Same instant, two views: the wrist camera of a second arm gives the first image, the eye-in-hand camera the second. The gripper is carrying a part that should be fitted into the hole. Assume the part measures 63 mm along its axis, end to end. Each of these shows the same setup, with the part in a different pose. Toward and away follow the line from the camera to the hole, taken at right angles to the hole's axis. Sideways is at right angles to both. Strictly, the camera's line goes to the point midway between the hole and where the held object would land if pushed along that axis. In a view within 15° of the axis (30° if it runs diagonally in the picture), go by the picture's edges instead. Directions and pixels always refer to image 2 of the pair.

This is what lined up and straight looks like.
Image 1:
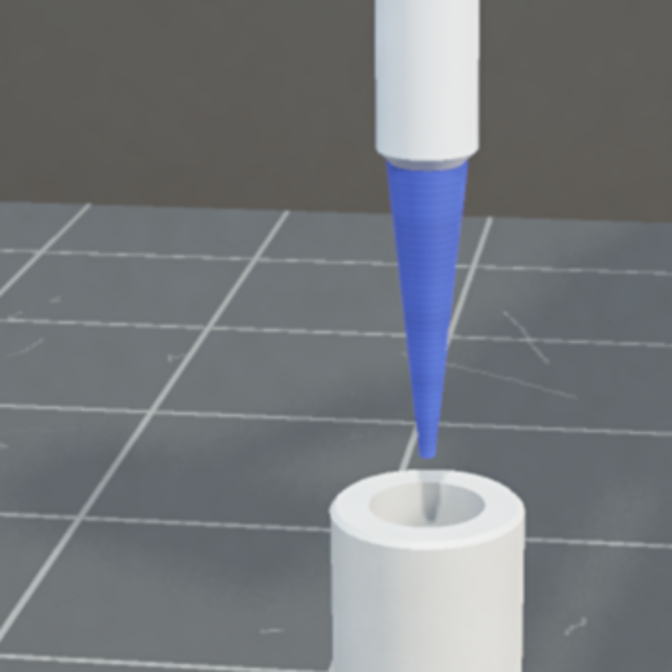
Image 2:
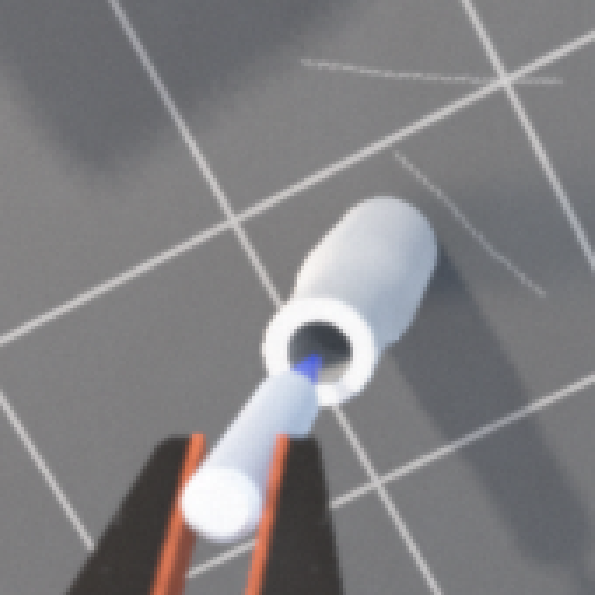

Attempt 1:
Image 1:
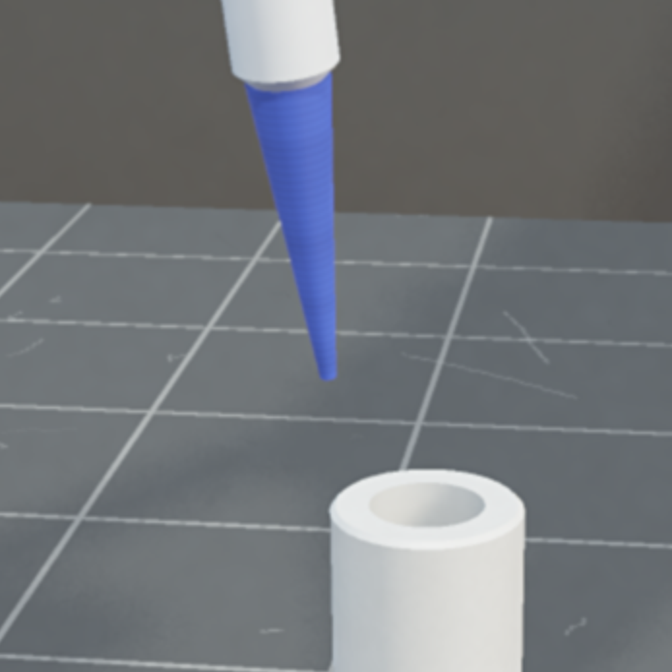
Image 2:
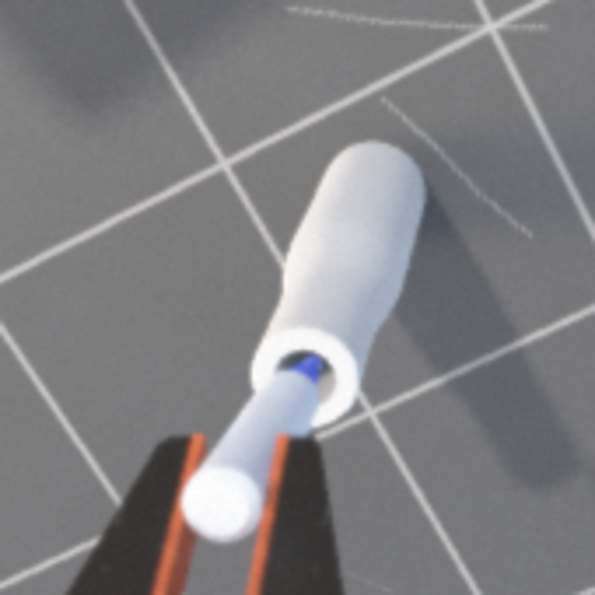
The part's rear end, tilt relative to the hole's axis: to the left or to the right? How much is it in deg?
Left, 3°
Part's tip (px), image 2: x=315, y=359
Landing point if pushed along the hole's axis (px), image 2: x=327, y=327
